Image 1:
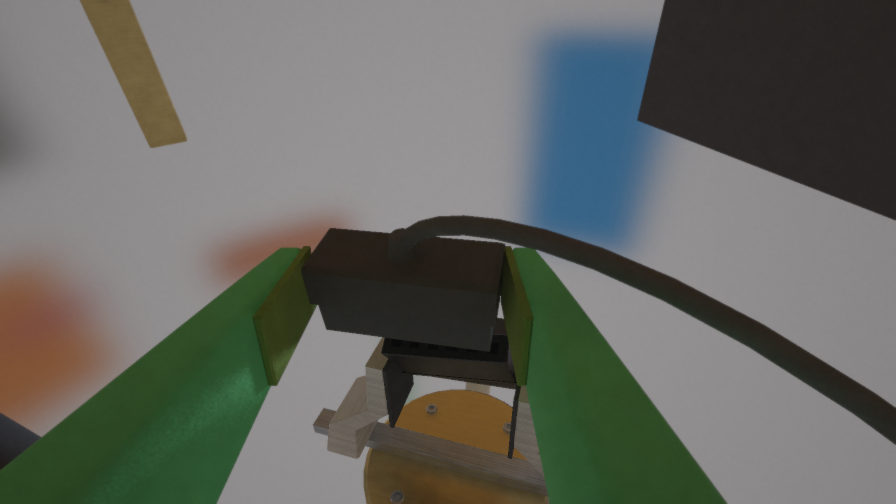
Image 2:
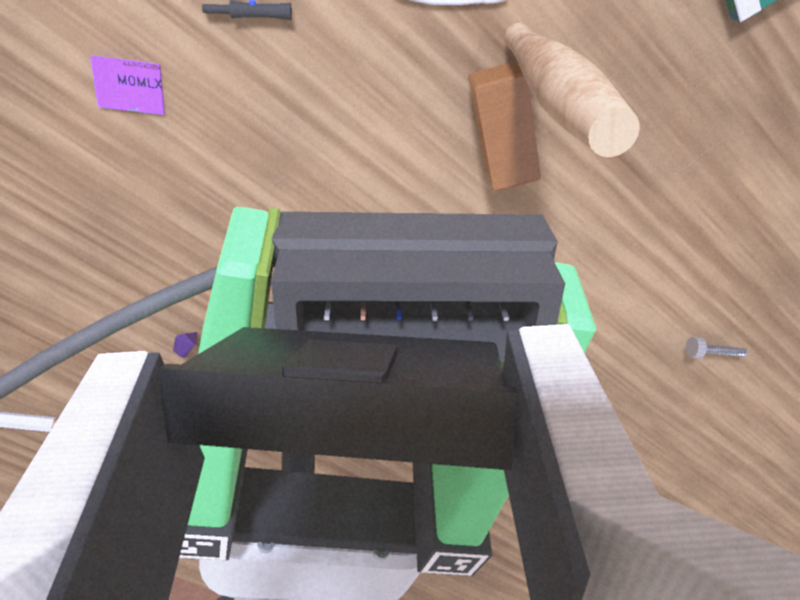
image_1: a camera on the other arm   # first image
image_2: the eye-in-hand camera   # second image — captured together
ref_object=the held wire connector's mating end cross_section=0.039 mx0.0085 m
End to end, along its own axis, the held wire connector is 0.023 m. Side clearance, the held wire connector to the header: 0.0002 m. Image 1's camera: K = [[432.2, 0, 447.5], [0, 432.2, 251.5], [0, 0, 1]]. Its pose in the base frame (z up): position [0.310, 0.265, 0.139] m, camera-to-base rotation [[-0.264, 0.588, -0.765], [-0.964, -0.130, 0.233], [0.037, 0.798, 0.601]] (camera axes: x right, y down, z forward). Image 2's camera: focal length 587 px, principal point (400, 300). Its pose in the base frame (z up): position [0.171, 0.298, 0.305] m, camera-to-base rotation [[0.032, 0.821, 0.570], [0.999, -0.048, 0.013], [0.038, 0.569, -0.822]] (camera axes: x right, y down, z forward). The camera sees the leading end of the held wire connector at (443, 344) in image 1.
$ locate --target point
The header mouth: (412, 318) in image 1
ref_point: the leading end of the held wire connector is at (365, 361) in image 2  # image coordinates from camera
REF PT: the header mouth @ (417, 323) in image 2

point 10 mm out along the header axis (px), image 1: (416, 341)
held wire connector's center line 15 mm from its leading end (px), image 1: (455, 359)
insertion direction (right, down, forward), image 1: [-0.05, -0.78, -0.62]
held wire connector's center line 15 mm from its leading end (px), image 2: (346, 394)
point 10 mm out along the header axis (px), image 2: (421, 362)
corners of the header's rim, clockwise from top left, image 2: (294, 300), (540, 301), (532, 345), (298, 345)
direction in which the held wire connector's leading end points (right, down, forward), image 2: [0.10, -0.18, 0.98]
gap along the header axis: 9.3 mm
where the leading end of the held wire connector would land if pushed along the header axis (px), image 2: (366, 325)
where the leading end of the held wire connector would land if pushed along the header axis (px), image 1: (441, 323)

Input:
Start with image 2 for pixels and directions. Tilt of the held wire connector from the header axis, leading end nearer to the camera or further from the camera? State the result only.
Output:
further

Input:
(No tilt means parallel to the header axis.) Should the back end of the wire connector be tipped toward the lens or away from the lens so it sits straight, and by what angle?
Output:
Away from the lens, 23.1°

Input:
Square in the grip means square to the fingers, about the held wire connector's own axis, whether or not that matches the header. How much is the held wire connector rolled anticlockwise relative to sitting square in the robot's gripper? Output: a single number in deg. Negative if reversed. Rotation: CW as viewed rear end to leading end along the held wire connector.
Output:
-5.7

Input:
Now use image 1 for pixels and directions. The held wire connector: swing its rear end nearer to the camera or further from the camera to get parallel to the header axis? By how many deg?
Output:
19.0° nearer

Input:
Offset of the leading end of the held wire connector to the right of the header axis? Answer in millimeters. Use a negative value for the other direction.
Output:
7.9

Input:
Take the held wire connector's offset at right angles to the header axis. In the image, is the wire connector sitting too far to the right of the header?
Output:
Yes

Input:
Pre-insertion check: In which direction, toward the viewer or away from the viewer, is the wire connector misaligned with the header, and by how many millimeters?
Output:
Toward the viewer, 3.1 mm

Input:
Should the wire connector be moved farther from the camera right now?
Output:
Yes
